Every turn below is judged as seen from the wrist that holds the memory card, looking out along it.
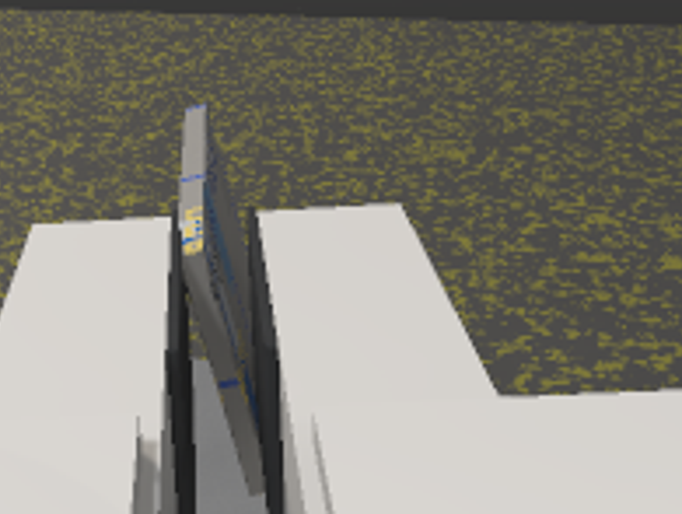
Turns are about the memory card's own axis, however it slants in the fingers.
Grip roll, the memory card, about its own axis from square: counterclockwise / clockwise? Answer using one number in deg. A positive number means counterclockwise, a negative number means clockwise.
12

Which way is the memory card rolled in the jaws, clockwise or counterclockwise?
counterclockwise
